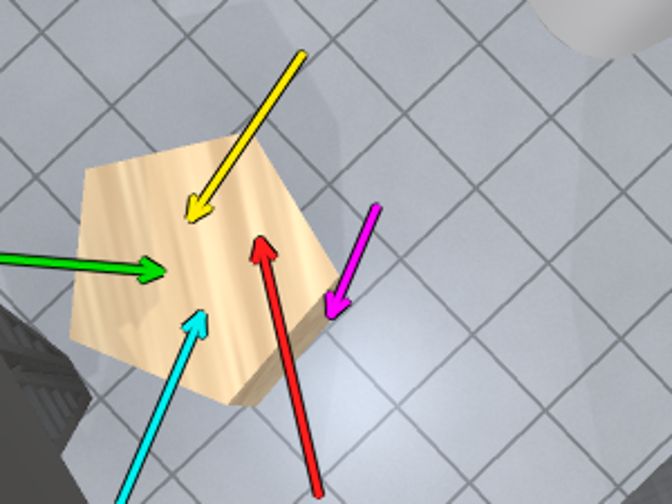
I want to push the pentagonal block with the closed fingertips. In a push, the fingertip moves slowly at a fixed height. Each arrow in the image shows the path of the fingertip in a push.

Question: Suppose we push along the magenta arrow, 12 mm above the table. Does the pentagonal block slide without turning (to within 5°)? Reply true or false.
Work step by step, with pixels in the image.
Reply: The push goes from [376, 207] to [331, 314].
In the image, it goes mostly down.
The center of mass is at [214, 279]. Projected to the push's height, it's at [220, 285].
The push's line passes right of the center of mass.
Pushing down, right of the center of mass, turns it clockwise.
Answer: false
